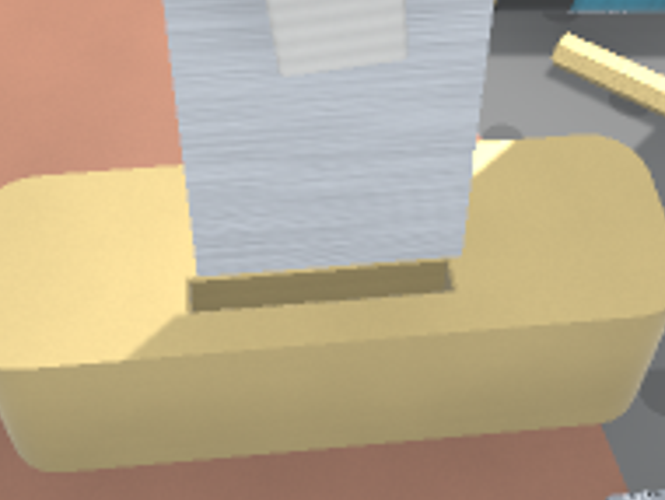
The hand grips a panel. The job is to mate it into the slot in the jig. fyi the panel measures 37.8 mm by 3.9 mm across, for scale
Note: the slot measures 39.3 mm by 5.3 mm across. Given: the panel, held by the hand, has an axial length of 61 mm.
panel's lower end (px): (329, 256)
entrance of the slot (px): (320, 284)
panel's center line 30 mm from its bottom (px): (329, 105)
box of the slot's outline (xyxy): [189, 259, 453, 311]
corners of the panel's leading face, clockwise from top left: (196, 256), (456, 236), (461, 256), (197, 277)
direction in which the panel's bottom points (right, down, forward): [0.01, 0.73, 0.68]
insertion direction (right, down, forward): [0.01, 0.67, 0.74]
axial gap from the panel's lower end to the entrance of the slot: 8.8 mm
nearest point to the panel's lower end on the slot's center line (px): (320, 251)
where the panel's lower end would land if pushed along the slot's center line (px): (328, 289)
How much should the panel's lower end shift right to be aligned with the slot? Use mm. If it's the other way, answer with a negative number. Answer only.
-1.2
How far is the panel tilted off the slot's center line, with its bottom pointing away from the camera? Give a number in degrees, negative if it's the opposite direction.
-5
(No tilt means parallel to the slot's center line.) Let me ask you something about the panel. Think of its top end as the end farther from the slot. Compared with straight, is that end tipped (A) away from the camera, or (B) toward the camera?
A
